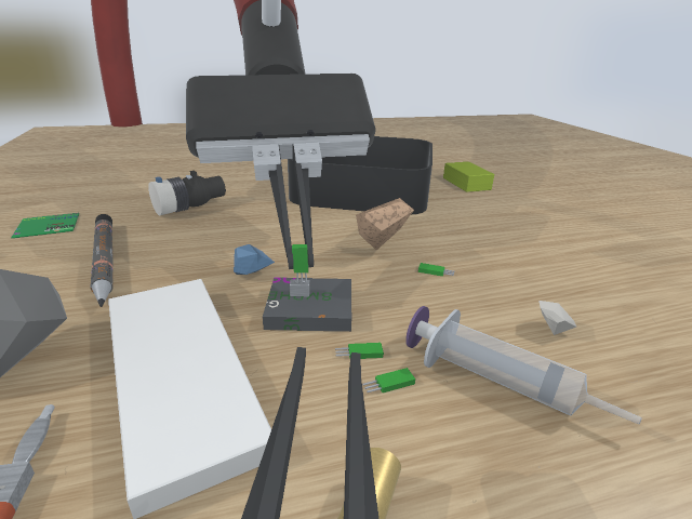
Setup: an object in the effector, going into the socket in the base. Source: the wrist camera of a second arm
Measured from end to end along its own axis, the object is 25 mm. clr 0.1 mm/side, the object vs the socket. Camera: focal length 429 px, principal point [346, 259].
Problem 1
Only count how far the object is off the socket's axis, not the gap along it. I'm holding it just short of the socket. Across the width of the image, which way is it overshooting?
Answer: To the right.
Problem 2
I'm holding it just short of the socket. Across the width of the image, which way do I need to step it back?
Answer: To the left.
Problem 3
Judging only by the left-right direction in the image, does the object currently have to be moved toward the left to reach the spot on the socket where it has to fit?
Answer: Yes
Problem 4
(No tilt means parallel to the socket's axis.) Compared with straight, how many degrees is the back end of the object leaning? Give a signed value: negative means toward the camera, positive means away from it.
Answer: -6°
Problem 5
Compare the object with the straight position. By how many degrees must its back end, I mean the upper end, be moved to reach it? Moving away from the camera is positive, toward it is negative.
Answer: +6°
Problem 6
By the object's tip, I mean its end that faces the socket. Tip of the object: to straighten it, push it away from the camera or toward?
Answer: Toward
